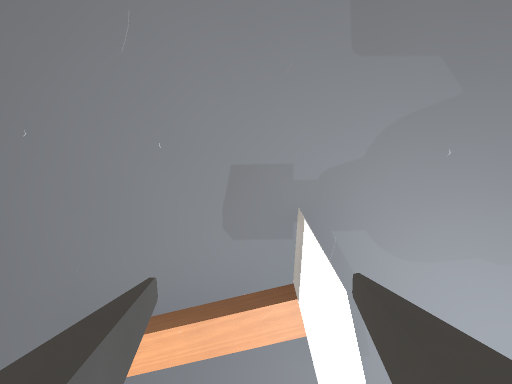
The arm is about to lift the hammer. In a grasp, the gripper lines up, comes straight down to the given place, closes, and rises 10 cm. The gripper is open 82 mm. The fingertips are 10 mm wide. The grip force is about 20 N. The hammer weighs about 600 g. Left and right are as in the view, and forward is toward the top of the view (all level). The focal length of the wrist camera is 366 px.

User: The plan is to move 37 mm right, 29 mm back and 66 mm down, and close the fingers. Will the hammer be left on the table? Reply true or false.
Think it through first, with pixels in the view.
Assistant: Open fingertips: [247, 281] and [381, 278]
Their height above the table: 15 mm
Way in: clear.
The fingers overlap it by 14 mm from their tips.
Width at the pads: 28 mm
Once gripped, the pads press on it about 10° from head-on.
Weight: about 600 g
Center of mass: [311, 314], 24 mm horizontally from the middle of where it's gripped
The pads can hold that.
Answer: false

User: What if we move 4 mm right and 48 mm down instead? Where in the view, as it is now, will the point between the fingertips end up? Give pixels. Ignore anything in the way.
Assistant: [261, 246]

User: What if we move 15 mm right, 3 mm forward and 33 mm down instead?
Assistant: [283, 251]

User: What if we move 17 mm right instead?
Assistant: [295, 285]

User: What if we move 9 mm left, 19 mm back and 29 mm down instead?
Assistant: [236, 293]
